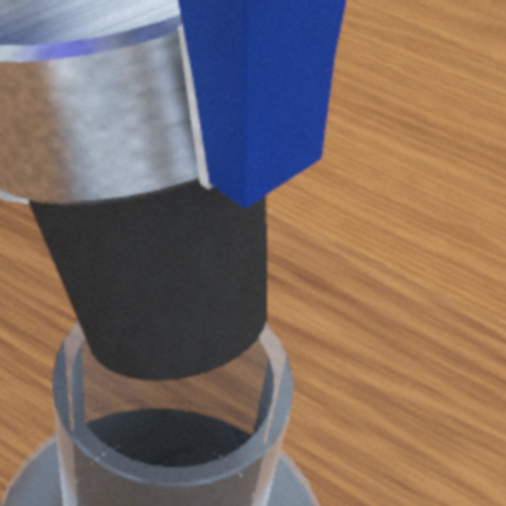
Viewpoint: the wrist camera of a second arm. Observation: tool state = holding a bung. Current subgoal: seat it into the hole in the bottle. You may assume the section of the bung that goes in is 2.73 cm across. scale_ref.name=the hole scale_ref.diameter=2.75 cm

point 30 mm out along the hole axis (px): (184, 229)
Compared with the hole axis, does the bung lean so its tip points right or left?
right
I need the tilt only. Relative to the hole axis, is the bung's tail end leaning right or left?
left
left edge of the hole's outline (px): (71, 371)
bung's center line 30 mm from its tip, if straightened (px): (190, 145)
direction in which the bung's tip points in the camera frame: [0.19, 0.71, 0.67]
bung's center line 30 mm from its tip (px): (129, 95)
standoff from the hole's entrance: 12.6 mm
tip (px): (176, 323)
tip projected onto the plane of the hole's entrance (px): (172, 378)
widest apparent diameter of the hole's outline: 202 px
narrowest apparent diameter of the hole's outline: 169 px
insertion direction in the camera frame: [-0.02, 0.47, 0.88]
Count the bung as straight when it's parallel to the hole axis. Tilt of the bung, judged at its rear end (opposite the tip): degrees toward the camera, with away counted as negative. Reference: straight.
-17.7°
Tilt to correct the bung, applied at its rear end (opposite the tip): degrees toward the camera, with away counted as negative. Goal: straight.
17.7°
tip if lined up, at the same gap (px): (177, 323)
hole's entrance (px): (172, 378)
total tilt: 22.0°
